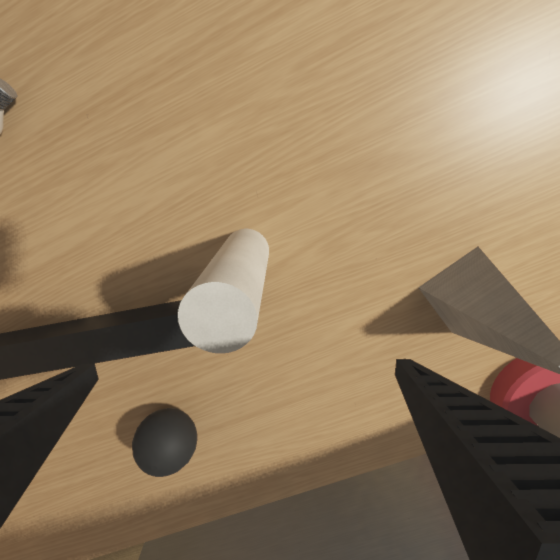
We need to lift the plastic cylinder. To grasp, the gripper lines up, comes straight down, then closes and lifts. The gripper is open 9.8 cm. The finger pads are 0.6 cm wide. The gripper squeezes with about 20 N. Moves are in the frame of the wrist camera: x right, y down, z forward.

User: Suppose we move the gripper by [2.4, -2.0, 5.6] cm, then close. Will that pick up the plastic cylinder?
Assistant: No

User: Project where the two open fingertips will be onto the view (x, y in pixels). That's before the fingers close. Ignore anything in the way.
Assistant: [206, 300] and [403, 296]

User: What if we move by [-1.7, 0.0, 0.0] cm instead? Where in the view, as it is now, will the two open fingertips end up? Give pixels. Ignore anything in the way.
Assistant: [46, 371] and [343, 366]

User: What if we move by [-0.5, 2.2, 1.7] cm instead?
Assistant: [108, 415] and [365, 412]

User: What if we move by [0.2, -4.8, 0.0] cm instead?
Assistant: [103, 225] and [401, 218]

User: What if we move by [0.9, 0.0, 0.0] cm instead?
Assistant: [124, 370] and [423, 366]

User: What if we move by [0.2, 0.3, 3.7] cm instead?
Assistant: [147, 354] and [369, 350]

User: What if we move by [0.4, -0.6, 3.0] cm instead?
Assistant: [147, 337] and [380, 332]

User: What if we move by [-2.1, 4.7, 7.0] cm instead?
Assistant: [131, 422] and [311, 420]
